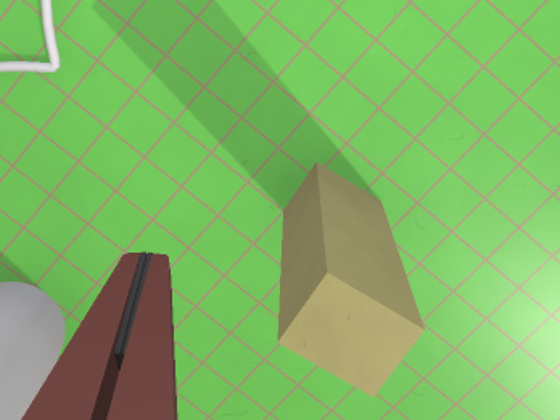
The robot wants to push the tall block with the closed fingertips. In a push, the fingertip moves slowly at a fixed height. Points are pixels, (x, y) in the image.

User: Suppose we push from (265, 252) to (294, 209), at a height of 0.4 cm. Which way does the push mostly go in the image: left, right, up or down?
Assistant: up

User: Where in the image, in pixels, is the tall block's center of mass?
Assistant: (339, 257)

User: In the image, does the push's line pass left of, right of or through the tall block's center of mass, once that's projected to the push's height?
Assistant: Left of it

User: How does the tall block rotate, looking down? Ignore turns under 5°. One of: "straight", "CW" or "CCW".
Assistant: CW
